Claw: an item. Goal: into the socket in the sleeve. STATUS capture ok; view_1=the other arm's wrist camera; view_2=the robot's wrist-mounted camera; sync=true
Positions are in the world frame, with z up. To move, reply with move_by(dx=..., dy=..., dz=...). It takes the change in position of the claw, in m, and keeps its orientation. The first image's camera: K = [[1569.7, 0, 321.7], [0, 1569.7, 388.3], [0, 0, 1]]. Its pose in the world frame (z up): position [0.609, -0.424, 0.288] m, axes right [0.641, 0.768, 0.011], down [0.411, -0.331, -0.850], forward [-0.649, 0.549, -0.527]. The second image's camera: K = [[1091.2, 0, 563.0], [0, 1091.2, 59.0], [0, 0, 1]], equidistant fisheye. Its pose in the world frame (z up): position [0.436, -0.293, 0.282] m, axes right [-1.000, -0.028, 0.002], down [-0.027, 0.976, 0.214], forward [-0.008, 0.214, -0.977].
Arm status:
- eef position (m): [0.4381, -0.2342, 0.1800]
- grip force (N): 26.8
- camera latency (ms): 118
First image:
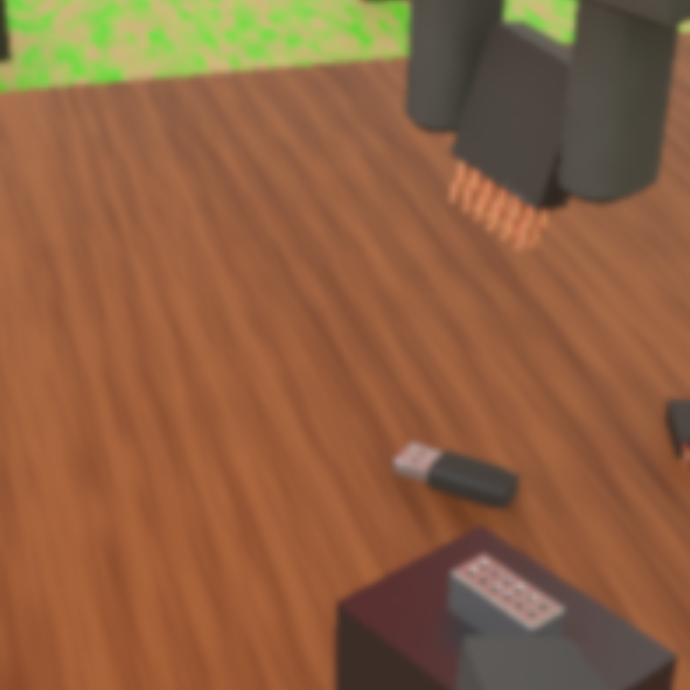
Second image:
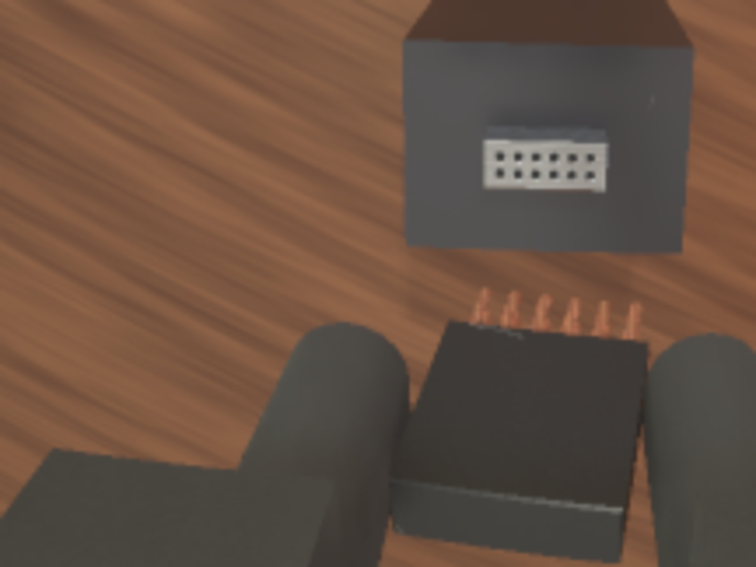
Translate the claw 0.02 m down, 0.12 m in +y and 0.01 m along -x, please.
move_by(dx=-0.0100, dy=0.1200, dz=-0.0200)
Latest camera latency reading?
118 ms
